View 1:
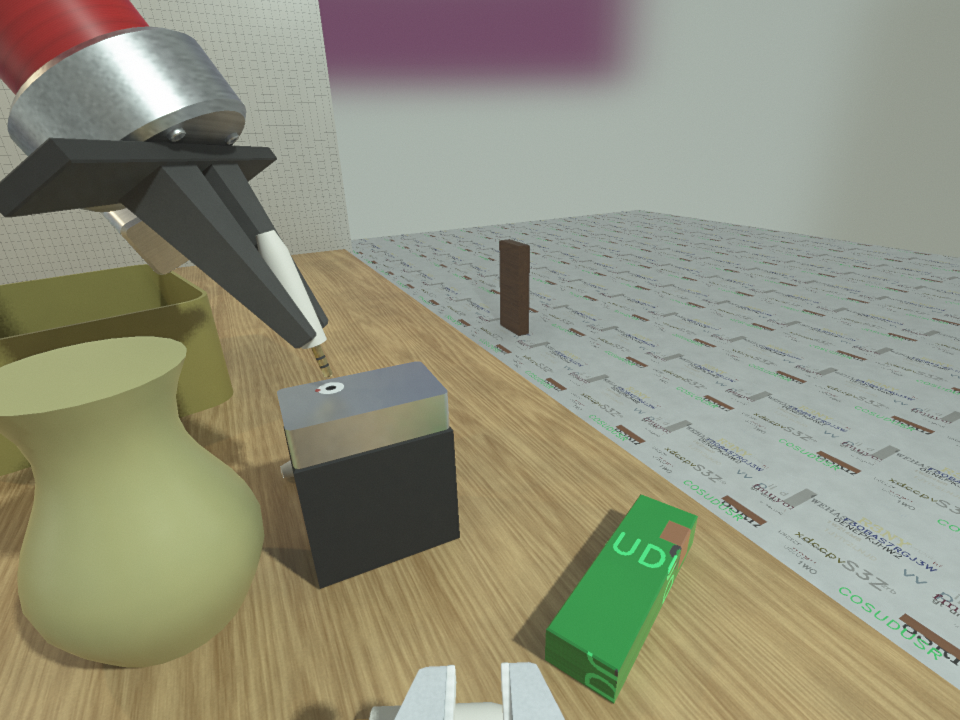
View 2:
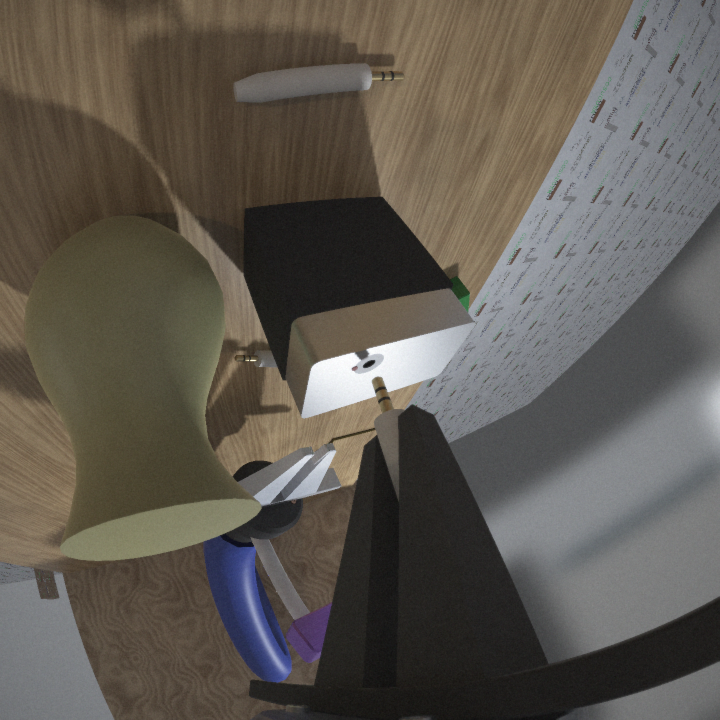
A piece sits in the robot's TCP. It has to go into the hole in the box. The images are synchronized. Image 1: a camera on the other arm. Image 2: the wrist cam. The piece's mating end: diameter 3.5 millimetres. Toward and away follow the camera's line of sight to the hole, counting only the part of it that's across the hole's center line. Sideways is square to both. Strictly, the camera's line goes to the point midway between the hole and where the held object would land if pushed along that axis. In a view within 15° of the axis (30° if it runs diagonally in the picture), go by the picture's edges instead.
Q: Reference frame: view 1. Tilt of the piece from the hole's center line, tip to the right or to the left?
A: right
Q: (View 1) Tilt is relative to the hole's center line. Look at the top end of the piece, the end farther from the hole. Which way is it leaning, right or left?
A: Left
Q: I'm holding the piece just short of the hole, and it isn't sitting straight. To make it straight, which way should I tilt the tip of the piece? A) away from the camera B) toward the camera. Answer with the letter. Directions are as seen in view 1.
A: A
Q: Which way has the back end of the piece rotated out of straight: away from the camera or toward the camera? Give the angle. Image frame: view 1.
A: Away from the camera, 6.6°
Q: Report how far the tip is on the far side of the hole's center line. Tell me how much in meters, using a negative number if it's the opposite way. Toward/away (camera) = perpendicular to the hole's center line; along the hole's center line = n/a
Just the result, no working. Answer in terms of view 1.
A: -0.0002
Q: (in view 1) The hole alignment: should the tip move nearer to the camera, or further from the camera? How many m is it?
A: further, 0.0002 m
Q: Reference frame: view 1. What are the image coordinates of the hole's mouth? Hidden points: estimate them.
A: x=330, y=388
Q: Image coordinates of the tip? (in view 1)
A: x=328, y=376
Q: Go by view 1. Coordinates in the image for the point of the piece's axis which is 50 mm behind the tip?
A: x=272, y=249
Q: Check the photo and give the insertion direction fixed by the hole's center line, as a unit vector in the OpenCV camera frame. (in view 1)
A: [0.02, 0.91, 0.42]
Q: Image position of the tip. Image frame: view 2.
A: x=376, y=378
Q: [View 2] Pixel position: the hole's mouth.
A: x=369, y=363
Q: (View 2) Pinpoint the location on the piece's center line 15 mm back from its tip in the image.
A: x=391, y=422
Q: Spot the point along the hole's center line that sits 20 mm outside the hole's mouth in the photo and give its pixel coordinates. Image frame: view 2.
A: x=399, y=421
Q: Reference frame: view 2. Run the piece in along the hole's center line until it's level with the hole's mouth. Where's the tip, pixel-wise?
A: x=368, y=364
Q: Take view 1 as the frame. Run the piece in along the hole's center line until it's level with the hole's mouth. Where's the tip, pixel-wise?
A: x=331, y=388
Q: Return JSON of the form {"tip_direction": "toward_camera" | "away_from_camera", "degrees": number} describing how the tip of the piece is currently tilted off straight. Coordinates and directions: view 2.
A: {"tip_direction": "away_from_camera", "degrees": 12.6}
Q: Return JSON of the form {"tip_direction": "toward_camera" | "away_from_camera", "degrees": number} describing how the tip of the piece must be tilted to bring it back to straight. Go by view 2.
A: {"tip_direction": "toward_camera", "degrees": 12.6}
